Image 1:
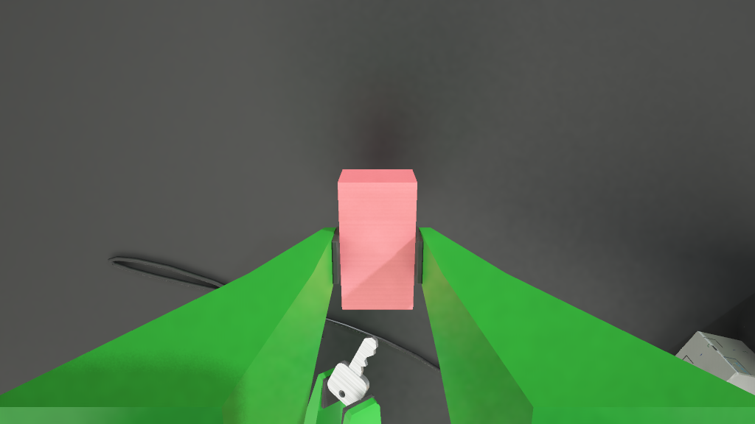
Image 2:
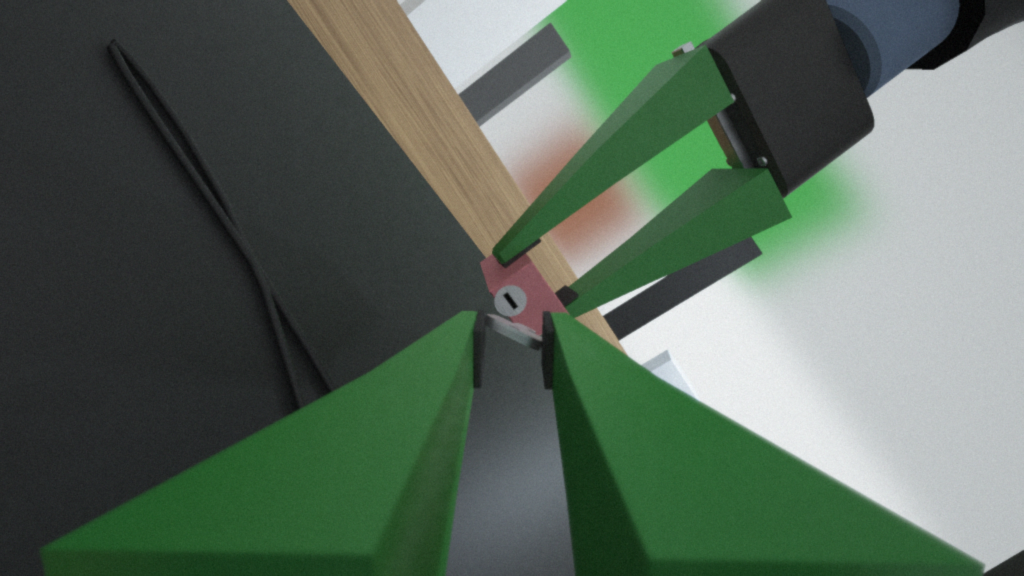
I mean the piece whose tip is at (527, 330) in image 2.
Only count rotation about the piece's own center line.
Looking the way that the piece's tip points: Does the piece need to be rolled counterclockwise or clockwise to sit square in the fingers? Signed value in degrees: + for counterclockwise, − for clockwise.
25
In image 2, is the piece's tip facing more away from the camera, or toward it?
away
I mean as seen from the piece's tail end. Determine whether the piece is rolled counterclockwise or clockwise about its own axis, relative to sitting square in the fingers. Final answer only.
clockwise
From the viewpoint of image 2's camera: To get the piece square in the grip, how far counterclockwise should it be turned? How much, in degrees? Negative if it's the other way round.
25
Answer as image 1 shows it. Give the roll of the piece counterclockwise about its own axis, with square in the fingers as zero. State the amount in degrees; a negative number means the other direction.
25
